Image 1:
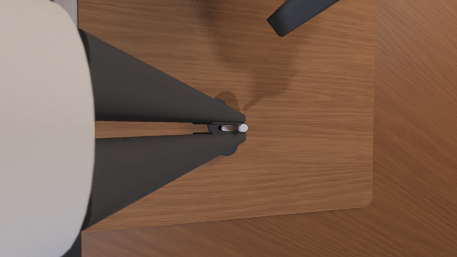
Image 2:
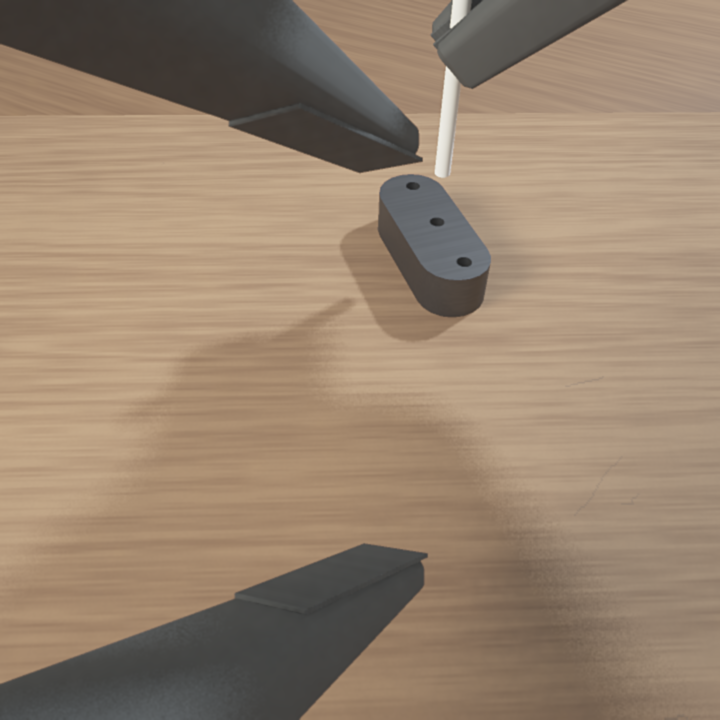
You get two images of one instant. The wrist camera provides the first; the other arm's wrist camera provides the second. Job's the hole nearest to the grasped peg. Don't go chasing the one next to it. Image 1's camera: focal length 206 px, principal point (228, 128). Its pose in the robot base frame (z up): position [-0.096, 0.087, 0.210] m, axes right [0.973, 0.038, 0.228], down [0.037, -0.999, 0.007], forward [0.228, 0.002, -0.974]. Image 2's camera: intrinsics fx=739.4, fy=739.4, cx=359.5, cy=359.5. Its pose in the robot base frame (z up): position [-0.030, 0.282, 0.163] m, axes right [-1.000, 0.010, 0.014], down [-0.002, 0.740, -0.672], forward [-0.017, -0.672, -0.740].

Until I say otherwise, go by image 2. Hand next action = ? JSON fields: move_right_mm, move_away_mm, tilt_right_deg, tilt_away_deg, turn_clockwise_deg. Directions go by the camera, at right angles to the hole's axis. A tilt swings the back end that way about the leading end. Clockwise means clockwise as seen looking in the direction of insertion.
{"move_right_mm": 0.0, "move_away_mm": 0.0, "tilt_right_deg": 0, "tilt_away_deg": 0, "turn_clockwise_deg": 0}
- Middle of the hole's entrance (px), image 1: (220, 127)
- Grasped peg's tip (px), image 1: (224, 128)
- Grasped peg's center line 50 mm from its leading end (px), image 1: (240, 127)
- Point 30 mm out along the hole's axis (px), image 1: (227, 128)
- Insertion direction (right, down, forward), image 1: [-0.23, -0.01, 0.97]
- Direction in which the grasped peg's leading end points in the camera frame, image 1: [-0.23, 0.00, 0.97]
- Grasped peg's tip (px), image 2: (442, 173)
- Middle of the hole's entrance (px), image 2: (437, 221)
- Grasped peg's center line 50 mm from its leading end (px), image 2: (461, 5)
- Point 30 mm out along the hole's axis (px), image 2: (446, 139)
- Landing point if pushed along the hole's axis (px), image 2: (437, 221)
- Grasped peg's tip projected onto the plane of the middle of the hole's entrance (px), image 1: (220, 128)
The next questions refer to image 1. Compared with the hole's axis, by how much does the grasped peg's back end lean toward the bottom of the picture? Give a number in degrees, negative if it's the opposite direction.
0
